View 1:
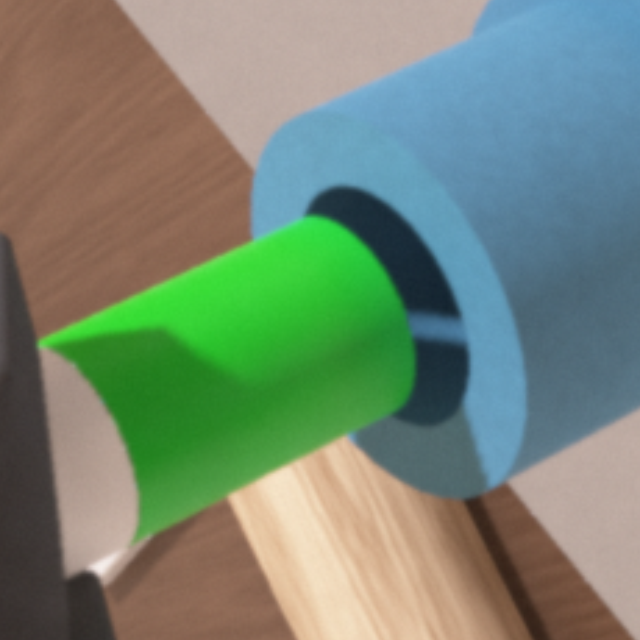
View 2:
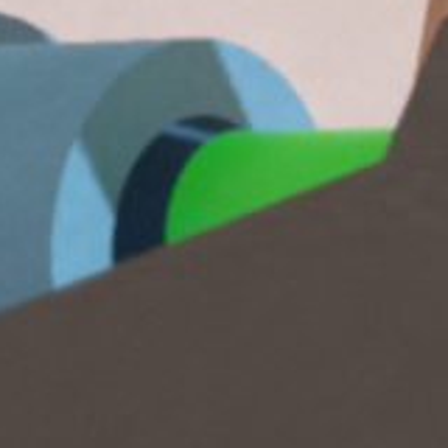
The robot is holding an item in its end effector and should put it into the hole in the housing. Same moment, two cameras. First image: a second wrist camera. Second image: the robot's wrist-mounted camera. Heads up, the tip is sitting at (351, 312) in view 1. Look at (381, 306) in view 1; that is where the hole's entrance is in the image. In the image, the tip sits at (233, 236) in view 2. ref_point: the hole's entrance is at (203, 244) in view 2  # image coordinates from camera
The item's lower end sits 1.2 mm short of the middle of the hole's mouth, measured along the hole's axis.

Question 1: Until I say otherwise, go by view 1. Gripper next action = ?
It's lined up and straight, so slide it straight in.

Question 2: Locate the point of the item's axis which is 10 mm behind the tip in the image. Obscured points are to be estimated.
(189, 391)

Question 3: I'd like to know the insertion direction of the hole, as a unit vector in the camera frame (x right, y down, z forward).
[0.83, -0.35, 0.44]

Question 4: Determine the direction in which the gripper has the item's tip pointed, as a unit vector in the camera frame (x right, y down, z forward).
[0.83, -0.35, 0.44]

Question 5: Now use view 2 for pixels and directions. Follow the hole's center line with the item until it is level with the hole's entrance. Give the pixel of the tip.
(214, 236)

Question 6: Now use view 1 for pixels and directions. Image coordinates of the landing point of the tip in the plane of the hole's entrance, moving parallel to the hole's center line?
(370, 303)
